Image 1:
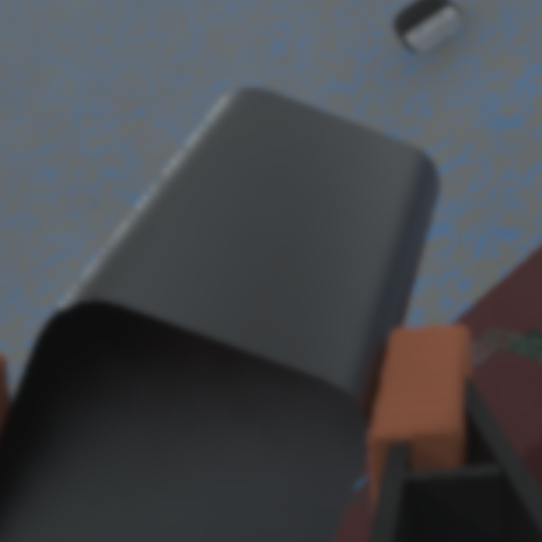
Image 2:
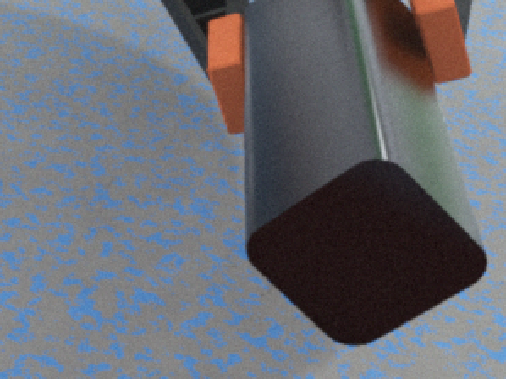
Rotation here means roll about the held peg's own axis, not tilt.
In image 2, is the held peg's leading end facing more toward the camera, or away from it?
Toward
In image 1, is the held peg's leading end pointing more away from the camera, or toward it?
Away
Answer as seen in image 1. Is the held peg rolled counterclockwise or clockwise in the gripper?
Clockwise
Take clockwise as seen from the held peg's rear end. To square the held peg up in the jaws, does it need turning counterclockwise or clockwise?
Counterclockwise
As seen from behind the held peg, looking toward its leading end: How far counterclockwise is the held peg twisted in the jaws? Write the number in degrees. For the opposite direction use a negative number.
-25
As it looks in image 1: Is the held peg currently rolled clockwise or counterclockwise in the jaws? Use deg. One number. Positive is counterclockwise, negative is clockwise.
-25
